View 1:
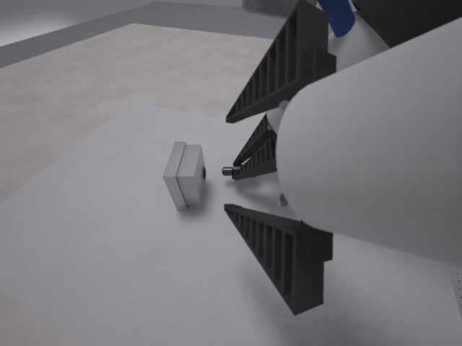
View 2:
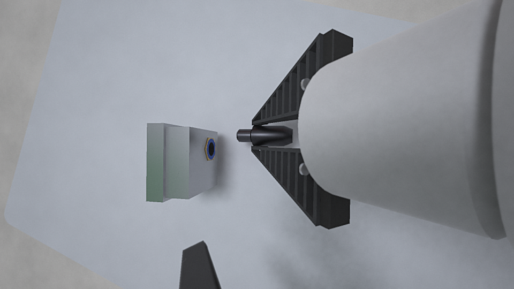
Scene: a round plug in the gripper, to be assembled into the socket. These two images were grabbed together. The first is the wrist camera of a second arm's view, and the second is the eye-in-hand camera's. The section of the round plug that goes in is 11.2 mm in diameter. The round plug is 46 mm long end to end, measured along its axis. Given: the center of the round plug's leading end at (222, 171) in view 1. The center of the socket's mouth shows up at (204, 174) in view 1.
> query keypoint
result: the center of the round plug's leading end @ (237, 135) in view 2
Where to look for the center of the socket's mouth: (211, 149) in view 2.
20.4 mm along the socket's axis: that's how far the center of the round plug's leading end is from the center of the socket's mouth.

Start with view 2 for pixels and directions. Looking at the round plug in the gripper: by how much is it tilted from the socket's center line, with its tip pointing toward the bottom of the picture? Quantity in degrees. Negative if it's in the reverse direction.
-0.7
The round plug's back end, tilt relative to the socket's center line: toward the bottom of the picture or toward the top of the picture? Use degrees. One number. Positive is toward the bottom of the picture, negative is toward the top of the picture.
0.7
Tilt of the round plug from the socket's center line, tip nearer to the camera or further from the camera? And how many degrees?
further, 3.0 deg
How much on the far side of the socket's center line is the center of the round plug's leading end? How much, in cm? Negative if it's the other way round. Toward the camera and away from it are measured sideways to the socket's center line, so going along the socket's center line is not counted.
0.79
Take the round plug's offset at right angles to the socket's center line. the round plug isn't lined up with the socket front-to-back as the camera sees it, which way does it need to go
forward, toward the camera
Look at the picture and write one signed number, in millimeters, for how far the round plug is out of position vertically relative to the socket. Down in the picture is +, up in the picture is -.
-11.4 mm
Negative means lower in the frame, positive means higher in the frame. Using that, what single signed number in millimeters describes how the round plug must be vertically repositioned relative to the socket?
-11.4 mm
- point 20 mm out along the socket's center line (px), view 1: (220, 174)
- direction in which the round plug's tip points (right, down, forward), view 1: [-0.99, 0.02, 0.12]
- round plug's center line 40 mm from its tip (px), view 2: (285, 136)
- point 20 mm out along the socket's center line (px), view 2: (234, 149)
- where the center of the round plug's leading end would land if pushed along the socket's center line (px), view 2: (215, 135)
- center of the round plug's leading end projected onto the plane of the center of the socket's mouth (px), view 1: (206, 171)
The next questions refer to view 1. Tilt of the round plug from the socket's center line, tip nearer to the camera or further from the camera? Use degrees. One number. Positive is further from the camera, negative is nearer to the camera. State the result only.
2.7
